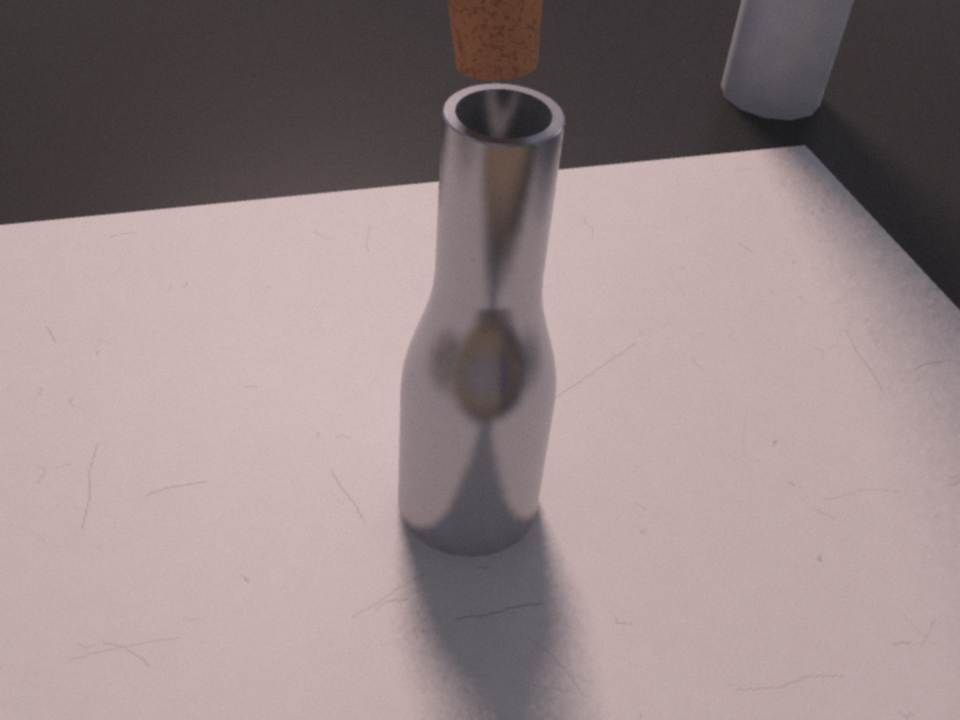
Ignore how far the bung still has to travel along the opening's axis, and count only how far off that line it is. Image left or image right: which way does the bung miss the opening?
Image left
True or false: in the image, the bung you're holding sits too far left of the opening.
True
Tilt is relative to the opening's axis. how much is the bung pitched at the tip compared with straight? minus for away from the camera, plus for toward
+4°
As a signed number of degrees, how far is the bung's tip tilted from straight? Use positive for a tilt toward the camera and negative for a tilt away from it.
+4°
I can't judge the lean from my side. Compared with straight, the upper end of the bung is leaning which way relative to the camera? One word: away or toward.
away
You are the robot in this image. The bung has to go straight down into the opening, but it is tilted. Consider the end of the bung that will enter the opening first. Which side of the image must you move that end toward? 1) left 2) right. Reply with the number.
1
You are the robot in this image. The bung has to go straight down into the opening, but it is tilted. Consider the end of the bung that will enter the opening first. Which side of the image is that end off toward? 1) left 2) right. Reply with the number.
2
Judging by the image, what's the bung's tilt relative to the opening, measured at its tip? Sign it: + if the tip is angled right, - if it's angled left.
6°
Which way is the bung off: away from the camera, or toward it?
away
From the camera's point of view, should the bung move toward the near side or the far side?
Toward the near side.
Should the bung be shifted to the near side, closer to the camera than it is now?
Yes
